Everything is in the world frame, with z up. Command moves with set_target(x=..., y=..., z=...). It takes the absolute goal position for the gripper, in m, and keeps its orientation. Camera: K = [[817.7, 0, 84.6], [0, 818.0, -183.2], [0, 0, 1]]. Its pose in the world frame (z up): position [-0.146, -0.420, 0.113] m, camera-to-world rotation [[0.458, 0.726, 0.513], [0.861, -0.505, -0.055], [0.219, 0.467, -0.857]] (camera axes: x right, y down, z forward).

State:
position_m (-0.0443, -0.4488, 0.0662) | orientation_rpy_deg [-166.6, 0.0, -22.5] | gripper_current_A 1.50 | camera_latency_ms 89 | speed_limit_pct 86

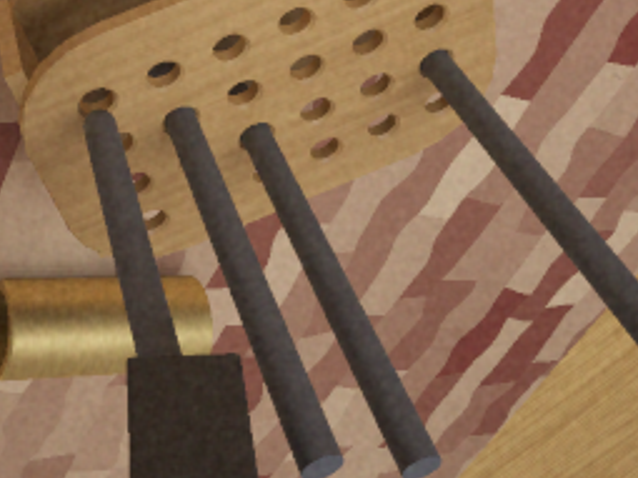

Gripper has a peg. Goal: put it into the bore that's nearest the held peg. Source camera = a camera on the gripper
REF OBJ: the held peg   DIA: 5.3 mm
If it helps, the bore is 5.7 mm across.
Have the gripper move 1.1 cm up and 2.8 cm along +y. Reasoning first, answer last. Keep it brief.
Now at (-0.0443, -0.4488, 0.0662)
Move by (0.0000, 0.0280, 0.0110)
x: -0.0443 + 0.0000 = -0.0443
y: -0.4488 + 0.0280 = -0.4208
z: 0.0662 + 0.0110 = 0.0772
So: set_target(x=-0.0443, y=-0.4208, z=0.0772)
